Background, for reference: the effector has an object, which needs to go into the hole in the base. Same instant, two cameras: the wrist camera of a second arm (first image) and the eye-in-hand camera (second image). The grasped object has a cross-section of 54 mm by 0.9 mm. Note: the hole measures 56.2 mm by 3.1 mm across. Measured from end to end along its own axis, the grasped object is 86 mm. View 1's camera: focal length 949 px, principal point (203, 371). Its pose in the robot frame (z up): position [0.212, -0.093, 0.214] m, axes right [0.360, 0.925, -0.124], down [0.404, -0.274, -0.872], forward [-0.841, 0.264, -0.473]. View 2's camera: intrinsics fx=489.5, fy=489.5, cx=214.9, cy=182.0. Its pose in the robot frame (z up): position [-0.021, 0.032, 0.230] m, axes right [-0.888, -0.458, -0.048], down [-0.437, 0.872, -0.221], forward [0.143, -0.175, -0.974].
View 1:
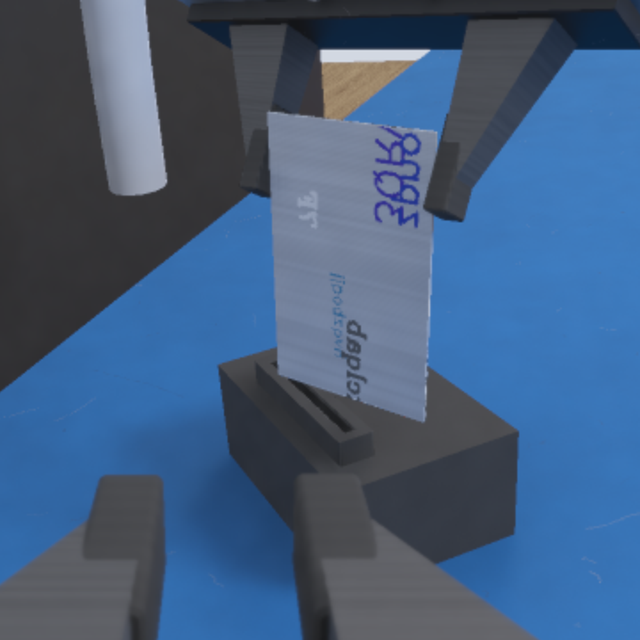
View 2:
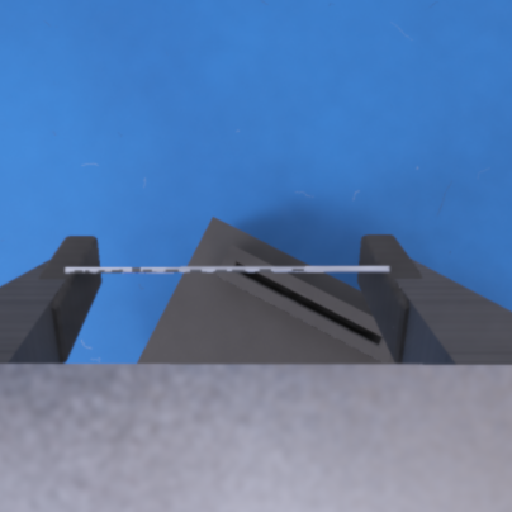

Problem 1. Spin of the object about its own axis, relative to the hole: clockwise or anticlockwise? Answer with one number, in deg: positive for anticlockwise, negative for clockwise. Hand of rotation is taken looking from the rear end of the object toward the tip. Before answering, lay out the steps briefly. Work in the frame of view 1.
Across its tip, its midline runs from (282, 375) to (420, 421)
Matched to the hole, that would run from (310, 363) to (390, 435)
So it's rolled about 27° anticlockwise
Answer: +27
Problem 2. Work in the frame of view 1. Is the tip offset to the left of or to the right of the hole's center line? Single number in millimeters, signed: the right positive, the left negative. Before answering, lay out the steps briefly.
Tip at (347, 397), hole at (308, 392)
Gap along the axis ≈ 10.5 mm
Pushed straight in, it lands at (349, 425)
Its miss has a component of 38.0 px to the right
Scale that way ≈ 3.06 px/mm
Offset = 38.0 / 3.06 = 12.4 mm
Answer: +12.4
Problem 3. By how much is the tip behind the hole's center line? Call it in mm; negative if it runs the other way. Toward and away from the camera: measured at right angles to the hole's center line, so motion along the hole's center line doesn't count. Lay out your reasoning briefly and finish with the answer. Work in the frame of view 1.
Tip at (347, 397), hole at (308, 392)
Gap along the axis ≈ 10.5 mm
Pushed straight in, it lands at (349, 425)
Its miss has a component of 35.4 px toward the viewer
Scale that way ≈ 1.57 px/mm
Offset = 35.4 / 1.57 = 22.5 mm
Answer: -22.5
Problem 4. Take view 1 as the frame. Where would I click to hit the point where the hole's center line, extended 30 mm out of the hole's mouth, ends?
(302, 313)
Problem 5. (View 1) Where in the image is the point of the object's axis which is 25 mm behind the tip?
(347, 324)
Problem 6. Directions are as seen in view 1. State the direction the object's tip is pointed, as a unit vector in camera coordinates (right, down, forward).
[0.07, 0.88, 0.47]
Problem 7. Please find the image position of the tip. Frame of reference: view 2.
(239, 271)
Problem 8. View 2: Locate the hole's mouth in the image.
(306, 302)
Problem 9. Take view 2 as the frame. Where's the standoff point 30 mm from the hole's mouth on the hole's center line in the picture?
(320, 304)
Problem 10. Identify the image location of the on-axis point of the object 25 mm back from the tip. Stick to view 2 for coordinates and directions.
(236, 270)
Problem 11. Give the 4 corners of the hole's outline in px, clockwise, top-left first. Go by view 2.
(237, 261), (382, 337), (379, 345), (233, 269)
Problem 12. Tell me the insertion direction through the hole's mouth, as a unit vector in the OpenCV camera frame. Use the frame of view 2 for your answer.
[0.05, 0.22, 0.97]
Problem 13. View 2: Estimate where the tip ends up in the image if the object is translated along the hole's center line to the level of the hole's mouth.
(239, 272)
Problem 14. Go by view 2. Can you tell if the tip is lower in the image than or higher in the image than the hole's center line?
Higher
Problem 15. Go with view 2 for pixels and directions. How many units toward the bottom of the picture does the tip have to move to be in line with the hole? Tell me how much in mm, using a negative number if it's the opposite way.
+10.5
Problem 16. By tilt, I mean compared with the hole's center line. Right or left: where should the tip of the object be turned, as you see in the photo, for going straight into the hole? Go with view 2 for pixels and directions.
left
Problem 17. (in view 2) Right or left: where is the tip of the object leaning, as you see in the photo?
right
